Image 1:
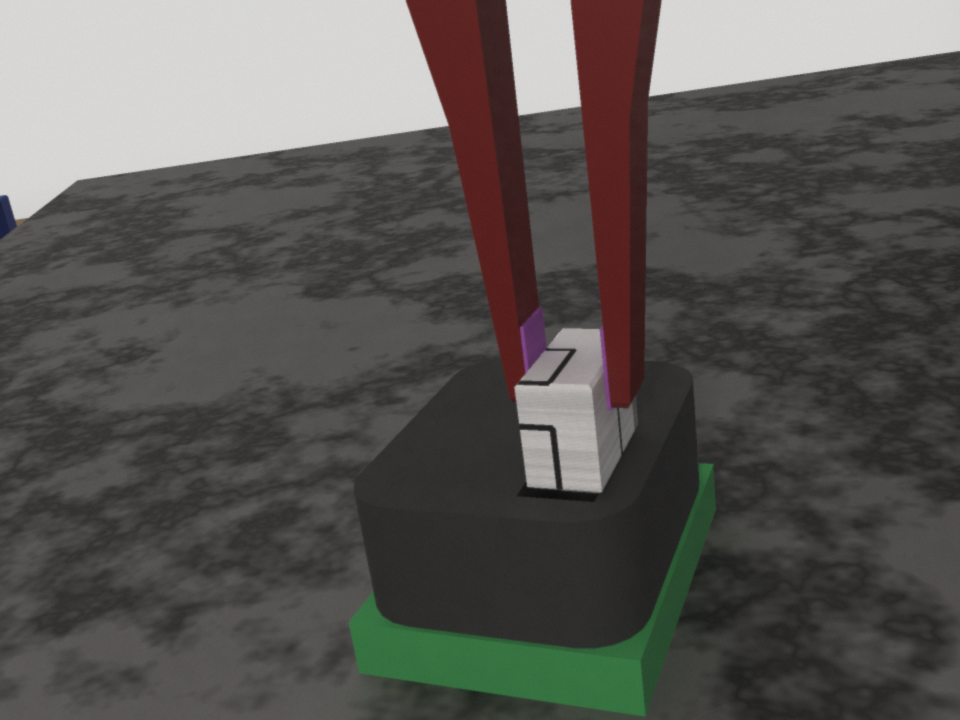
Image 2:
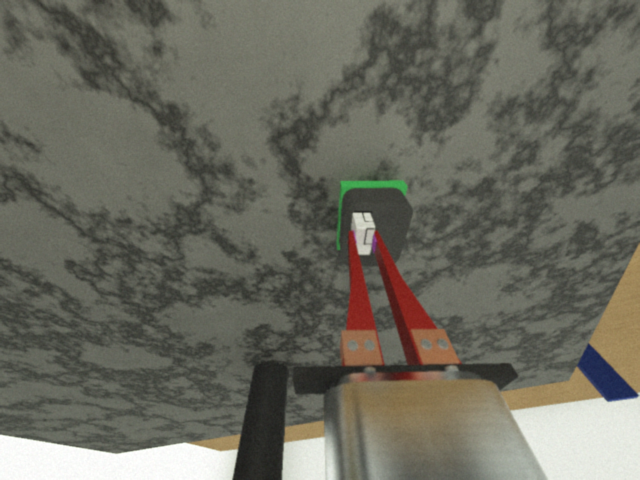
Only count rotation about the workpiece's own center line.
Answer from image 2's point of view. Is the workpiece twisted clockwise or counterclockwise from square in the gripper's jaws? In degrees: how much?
0°
